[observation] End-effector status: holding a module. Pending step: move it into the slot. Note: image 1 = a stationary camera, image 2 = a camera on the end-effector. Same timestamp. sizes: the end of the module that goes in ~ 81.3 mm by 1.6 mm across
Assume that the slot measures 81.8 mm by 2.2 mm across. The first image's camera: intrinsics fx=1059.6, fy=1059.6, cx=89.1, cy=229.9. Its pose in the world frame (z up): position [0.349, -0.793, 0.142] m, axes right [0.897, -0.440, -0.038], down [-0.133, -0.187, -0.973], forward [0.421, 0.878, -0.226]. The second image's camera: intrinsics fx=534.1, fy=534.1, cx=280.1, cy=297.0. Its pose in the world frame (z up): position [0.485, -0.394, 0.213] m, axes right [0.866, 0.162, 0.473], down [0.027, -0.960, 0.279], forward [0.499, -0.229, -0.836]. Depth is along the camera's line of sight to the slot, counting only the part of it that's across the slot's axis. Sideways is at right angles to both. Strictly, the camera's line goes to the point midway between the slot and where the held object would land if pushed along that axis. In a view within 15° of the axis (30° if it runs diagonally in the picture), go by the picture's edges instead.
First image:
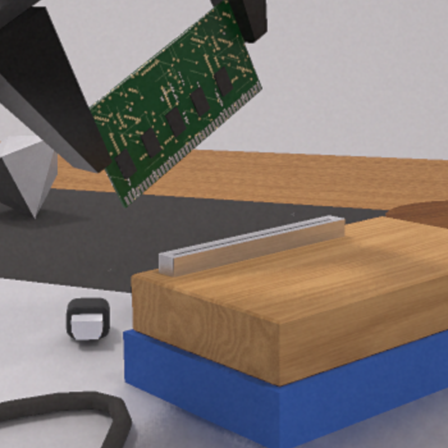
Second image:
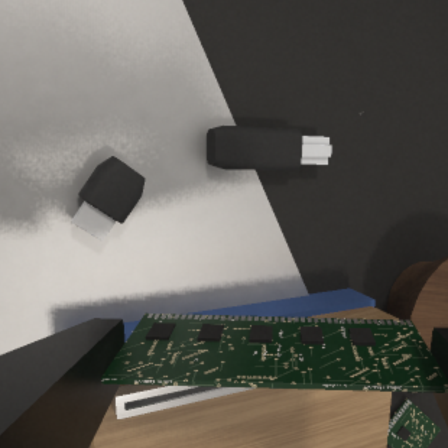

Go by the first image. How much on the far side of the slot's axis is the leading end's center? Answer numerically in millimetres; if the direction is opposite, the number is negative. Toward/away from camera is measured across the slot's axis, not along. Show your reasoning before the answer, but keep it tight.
The first image: leading end at (195, 146), slot at (256, 235)
The second image: leading end at (278, 318), slot at (237, 382)
Let g be the gap along the axis, d the offset away from the first image's camera, and s the offset to the right in the first image
s ≈ -23.0 mm
In the first image it looks 35.1 mm out along the axis: 0.97 g + 0.23 d + 0.01 s = 35.1
In the second image it looks 22.3 mm across the axis (right is positive): 0.99 d + 0.16 s = 22.3
Solving: g = 30.2 mm, d = 26.2 mm
=> 26.2
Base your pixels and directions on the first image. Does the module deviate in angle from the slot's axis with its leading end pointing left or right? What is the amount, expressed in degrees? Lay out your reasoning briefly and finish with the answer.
Leading end at (195, 146)
30 mm back along its center line: (167, 82)
If it were straight, that would be at (194, 69)
The difference has a component of 26.3 px left
At about 2.61 px/mm, that's 26.3 / 2.61 = 10.1 mm
Its tail end leans asin(10.1 / 30) = 20° that way, so its leading end points right
=> right, 20°
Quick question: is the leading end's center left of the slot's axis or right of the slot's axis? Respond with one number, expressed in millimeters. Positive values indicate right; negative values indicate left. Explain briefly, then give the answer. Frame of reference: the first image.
Leading end at (195, 146), slot at (256, 235)
Gap along the axis ≈ 29.9 mm
Pushed straight in, it lands at (196, 220)
Its miss has a component of 59.9 px left
Scale that way ≈ 2.6 px/mm
Offset = 59.9 / 2.6 = 23.0 mm
=> -23.0
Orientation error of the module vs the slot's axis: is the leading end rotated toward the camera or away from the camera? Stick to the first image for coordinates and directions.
away
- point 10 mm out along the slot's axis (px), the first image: (256, 209)
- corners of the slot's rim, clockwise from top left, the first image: (173, 253), (327, 218), (331, 219), (177, 254)
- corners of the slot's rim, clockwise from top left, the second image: (129, 402), (326, 360), (326, 365), (129, 408)
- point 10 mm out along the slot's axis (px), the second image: (248, 393)
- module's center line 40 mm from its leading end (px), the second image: (276, 381)
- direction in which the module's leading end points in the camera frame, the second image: [0.01, -0.33, 0.94]
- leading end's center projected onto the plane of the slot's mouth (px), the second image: (238, 292)
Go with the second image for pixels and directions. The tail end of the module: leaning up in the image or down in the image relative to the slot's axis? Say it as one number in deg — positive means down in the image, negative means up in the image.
21
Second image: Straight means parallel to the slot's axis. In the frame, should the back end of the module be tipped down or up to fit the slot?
up
